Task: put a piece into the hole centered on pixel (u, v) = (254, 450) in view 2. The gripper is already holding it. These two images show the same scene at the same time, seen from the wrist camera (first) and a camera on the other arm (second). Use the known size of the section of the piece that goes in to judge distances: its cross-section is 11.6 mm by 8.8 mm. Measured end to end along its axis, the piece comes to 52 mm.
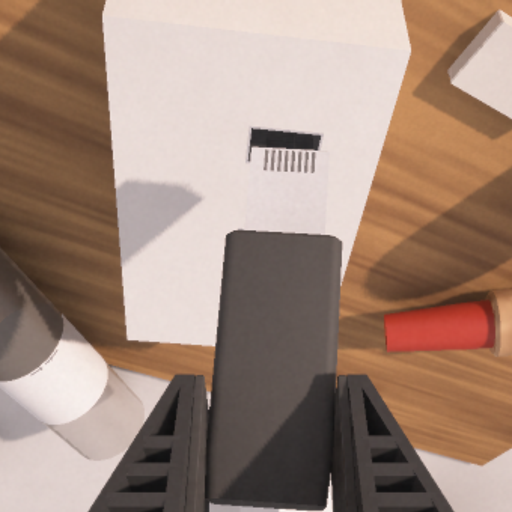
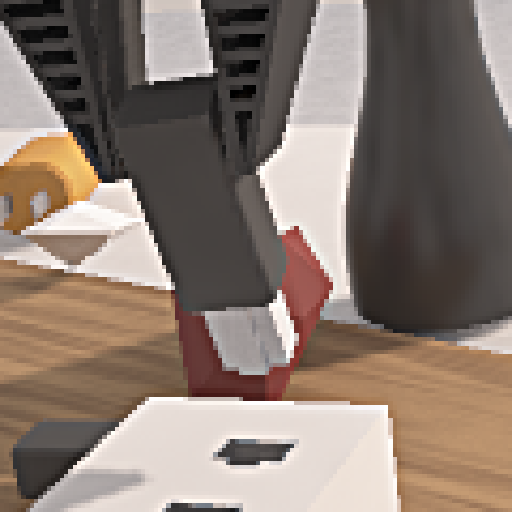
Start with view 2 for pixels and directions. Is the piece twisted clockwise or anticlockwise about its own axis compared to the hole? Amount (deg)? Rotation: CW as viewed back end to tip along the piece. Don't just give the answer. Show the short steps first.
Across its tip, its midline runs from [229, 356] to [293, 351]
Matched to the hole, that would run from [230, 353] to [292, 354]
So it's rolled about 7° anticlockwise
Answer: 7° anticlockwise

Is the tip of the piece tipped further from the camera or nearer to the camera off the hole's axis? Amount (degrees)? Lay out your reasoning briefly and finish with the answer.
If it were straight, the piece would be seen about 69° from end-on
It's seen about 52° from end-on
Its back end leans 69 - 52 = 17° nearer to the camera, so its tip points further from the camera
Answer: 17° further

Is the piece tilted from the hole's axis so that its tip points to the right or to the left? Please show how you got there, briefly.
Tip at [261, 354]
50 mm back along its center line: [170, 111]
If it were straight, that would be at [222, 65]
The difference has a component of 56.6 px to the left
At about 6.42 px/mm, that's 56.6 / 6.42 = 8.8 mm
Its back end leans asin(8.8 / 50) = 10° that way, so its tip points to the right
Answer: right

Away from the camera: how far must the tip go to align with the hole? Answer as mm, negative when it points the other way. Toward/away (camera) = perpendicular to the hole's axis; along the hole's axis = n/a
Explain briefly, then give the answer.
View 2: tip at [261, 354], hole at [254, 450]
View 1: tip at [290, 159], hole at [283, 148]
Let g be the gap along the axis, d the offset away from view 2's camera, and s the offset to the right in view 2
s ≈ 3.5 mm
In view 2 it looks 16.1 mm out along the axis: 0.91 g + 0.41 d = 16.1
In view 1 it looks 1.7 mm out along the axis: 0.61 g - 0.76 d - 0.23 s = 1.7
Solving: g = 14.1 mm, d = 8.0 mm
Answer: -8.0

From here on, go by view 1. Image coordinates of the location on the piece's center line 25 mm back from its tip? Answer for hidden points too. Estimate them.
[279, 314]

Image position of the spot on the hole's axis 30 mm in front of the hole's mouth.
[286, 276]

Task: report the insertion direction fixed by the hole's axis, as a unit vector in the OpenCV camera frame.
[0.00, -0.81, 0.58]

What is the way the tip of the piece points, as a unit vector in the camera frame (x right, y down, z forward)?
[0.07, -0.96, 0.26]

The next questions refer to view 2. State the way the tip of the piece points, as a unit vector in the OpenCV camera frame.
[0.23, 0.71, 0.67]

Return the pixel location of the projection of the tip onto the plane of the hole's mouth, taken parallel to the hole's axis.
[272, 429]

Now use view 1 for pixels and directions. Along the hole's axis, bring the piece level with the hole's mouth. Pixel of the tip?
[288, 104]
